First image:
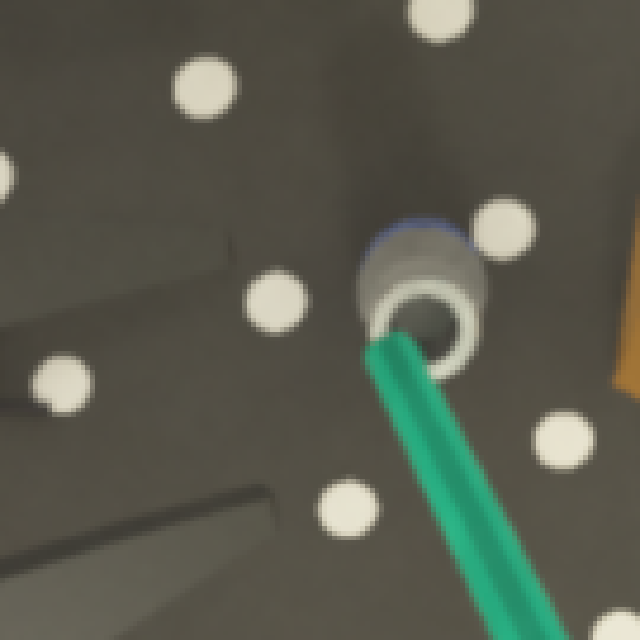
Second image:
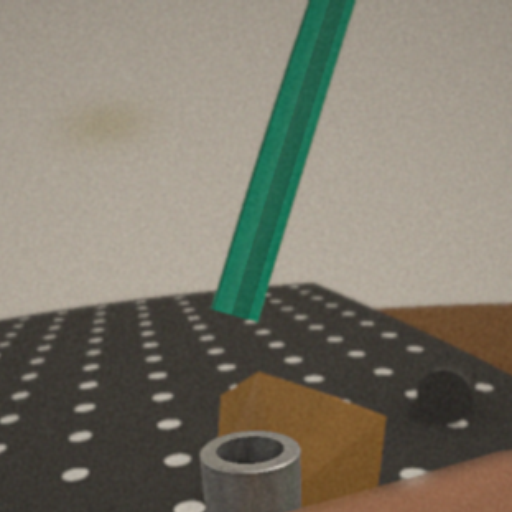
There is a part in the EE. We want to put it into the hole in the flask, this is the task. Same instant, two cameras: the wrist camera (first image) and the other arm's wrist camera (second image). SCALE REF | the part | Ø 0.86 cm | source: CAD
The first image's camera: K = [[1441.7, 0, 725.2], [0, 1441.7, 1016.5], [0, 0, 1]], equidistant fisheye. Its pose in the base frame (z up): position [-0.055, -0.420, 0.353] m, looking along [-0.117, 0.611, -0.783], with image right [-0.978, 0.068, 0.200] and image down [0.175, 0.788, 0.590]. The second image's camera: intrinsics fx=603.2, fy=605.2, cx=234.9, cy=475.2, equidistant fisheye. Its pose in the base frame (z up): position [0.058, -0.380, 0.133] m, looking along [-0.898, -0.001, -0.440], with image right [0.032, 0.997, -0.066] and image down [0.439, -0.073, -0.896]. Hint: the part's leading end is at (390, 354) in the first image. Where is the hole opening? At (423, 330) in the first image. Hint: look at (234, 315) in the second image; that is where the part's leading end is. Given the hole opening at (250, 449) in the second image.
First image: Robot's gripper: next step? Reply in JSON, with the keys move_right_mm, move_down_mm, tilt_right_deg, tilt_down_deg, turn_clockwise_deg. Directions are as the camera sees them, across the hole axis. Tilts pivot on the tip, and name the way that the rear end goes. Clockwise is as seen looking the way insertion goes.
{"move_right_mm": 5.5, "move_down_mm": 1.1, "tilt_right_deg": -12, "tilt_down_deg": -20, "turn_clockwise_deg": 0}
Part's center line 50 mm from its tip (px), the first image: (472, 521)
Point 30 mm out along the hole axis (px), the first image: (424, 359)
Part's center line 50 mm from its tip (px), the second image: (312, 62)
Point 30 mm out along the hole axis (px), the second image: (240, 298)
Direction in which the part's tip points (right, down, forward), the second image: [-0.28, 0.93, 0.24]
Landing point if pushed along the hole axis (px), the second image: (244, 461)
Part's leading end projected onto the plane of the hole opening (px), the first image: (393, 328)
